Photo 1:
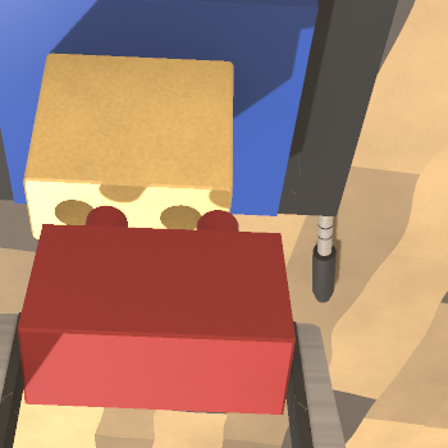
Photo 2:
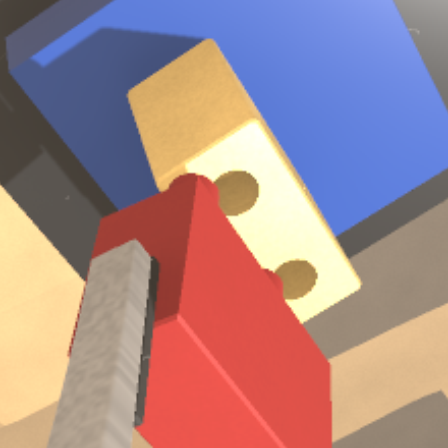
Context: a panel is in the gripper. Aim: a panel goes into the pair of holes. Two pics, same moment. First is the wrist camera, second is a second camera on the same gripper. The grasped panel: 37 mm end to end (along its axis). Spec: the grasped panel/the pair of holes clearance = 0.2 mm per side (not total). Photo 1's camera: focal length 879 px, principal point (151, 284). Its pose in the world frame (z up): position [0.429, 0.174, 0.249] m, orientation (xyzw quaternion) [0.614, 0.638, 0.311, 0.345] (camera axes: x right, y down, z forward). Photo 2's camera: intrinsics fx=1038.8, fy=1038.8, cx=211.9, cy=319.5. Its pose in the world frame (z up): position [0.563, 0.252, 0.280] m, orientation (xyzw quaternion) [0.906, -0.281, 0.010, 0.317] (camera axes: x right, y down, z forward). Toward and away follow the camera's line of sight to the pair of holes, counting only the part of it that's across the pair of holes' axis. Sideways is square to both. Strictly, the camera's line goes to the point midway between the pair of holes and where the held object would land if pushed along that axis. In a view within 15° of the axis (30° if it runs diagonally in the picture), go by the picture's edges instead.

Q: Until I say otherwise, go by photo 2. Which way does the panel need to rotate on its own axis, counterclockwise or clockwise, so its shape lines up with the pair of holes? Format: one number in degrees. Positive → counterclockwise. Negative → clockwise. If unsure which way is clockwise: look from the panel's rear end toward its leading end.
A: 0
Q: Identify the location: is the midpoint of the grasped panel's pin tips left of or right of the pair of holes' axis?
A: left
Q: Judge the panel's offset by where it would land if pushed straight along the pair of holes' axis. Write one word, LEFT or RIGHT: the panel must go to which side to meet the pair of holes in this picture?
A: RIGHT
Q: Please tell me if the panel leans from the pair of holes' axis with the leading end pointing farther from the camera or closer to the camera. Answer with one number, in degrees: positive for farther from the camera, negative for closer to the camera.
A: -2
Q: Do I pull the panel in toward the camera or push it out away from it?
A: Push it out away from the camera, 5.5 mm.
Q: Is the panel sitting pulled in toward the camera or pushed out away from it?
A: Pulled in toward the camera, 5.5 mm.
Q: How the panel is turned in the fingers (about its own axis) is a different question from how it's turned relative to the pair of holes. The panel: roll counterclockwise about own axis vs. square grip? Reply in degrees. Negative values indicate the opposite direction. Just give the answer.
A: 0
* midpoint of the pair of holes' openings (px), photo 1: (128, 216)
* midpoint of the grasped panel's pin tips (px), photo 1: (162, 223)
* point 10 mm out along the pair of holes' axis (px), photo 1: (123, 261)
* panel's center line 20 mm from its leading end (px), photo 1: (158, 296)
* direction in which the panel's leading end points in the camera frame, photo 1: [0.04, -0.61, 0.79]
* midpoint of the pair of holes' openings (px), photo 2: (265, 238)
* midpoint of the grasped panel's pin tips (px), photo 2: (227, 239)
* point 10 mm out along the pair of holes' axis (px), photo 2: (281, 273)
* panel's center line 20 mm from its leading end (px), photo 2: (218, 336)
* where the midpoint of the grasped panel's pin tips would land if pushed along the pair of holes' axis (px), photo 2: (221, 223)
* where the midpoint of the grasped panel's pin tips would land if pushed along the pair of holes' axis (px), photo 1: (163, 202)
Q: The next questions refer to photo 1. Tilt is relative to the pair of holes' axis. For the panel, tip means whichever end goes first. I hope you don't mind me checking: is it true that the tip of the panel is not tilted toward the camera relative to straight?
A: Yes
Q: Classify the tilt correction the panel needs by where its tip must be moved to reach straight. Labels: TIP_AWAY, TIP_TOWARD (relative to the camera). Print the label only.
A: TIP_TOWARD
